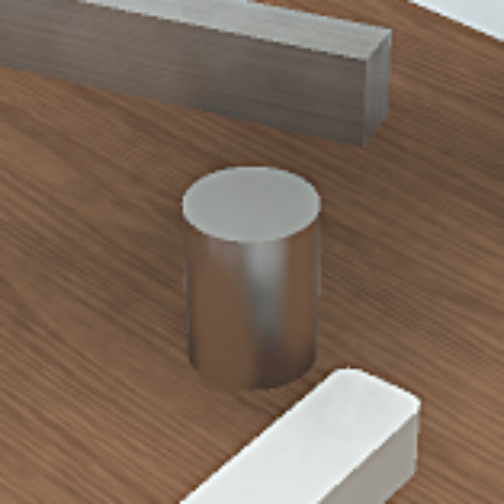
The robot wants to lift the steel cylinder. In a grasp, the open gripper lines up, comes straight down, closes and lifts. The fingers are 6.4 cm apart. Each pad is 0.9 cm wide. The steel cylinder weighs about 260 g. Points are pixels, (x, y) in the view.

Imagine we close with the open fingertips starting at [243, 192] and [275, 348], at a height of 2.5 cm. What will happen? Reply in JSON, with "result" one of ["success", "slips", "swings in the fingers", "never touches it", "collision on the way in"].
{"result": "success"}
